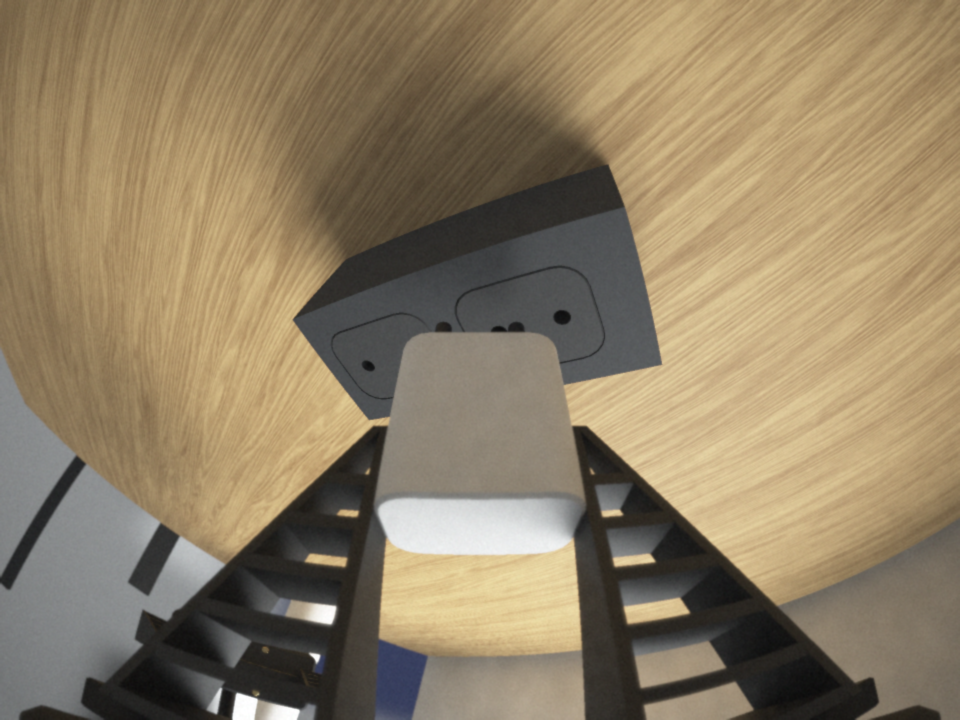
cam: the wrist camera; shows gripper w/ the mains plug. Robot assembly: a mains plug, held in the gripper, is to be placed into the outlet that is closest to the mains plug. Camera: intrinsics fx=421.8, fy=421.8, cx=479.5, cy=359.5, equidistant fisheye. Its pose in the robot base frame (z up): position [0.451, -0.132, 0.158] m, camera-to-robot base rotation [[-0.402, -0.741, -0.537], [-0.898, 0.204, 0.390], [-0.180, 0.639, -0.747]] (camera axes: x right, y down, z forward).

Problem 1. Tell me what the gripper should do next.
Swing the mains plug's rear end 10.3° to the left, pivoting on its tip. Twist it 24.2° anticlockwise, as seen from its rear end. Move the mains plug 13.2 mm to the right and 2.0 mm further from the camera. Then slide it straight in.

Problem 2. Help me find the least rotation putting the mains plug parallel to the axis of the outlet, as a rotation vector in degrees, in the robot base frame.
[-9, 5, 0]

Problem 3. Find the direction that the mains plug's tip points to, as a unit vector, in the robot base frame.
[0.08, 0.16, -0.98]

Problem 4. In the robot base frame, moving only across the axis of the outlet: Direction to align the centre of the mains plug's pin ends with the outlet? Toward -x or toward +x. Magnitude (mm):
8.8 mm -x

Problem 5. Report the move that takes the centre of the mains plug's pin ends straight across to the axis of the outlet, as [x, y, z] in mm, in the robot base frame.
[-8.8, -10.0, 0.0]

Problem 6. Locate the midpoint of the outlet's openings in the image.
[530, 325]

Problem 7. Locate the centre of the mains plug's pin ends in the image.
[479, 327]

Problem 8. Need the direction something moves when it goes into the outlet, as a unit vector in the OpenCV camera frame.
[0.18, -0.64, 0.75]

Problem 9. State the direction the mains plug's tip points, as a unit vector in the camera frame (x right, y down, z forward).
[0.00, -0.66, 0.76]

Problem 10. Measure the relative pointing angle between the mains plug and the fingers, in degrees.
0.0

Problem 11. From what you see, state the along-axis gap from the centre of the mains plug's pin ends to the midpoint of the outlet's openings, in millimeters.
8.8

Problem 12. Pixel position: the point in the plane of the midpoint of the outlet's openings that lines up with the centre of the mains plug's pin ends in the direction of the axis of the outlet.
[485, 308]
